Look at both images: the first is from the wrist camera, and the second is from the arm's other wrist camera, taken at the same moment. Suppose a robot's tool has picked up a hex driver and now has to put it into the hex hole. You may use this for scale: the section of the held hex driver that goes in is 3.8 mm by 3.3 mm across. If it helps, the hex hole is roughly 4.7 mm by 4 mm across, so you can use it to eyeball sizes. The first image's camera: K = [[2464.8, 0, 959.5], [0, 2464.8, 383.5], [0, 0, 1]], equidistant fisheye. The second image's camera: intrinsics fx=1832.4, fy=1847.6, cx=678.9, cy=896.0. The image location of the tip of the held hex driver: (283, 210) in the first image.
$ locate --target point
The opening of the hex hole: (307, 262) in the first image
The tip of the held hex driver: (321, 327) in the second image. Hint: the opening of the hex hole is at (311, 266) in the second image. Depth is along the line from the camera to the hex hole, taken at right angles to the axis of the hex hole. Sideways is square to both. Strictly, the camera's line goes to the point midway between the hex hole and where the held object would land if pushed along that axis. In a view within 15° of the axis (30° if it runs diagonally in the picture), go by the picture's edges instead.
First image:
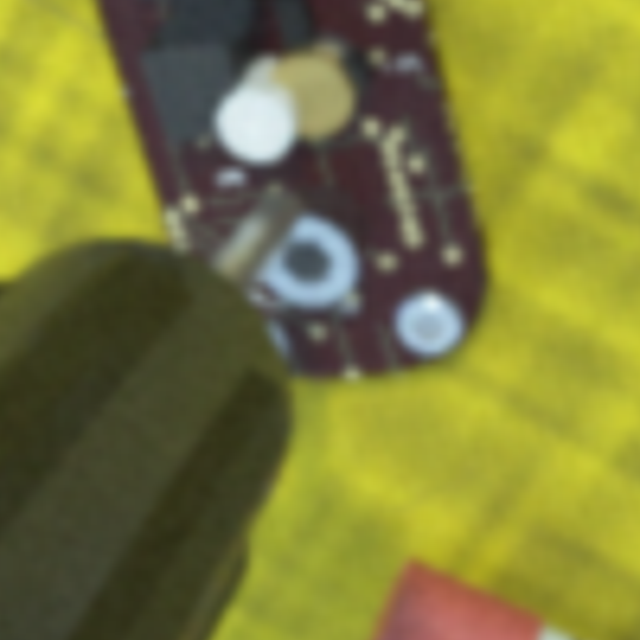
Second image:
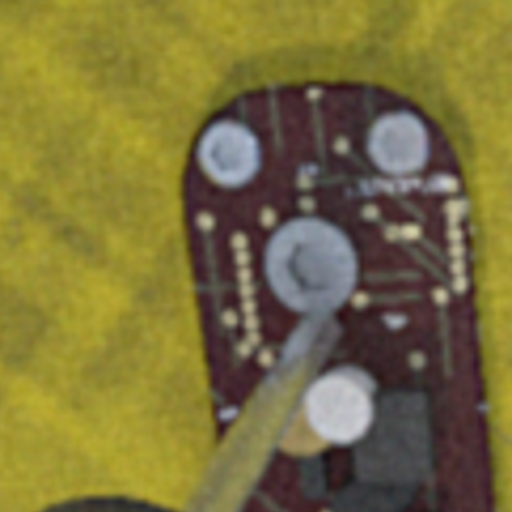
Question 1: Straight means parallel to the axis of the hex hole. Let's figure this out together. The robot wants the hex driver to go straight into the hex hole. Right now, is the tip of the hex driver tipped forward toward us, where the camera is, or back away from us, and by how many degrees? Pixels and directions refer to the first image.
Back away from us, 17 degrees.
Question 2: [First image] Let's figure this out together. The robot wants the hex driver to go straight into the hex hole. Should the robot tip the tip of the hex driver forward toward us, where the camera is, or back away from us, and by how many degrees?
Forward toward us, 17 degrees.
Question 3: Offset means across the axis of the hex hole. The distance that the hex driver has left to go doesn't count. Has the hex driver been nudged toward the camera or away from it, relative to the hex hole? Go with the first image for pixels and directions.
Toward it
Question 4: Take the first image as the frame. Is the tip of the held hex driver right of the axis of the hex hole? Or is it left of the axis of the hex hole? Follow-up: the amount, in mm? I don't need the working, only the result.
Left, 3.4 mm
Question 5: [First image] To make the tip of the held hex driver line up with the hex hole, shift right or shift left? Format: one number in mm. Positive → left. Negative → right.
-3.4
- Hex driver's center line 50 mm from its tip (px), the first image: (131, 399)
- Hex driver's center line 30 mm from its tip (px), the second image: (226, 483)
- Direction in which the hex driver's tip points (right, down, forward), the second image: [0.10, -0.64, 0.76]
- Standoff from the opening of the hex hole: 0.6 mm
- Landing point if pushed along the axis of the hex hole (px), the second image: (323, 326)
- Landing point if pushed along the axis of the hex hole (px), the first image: (285, 206)
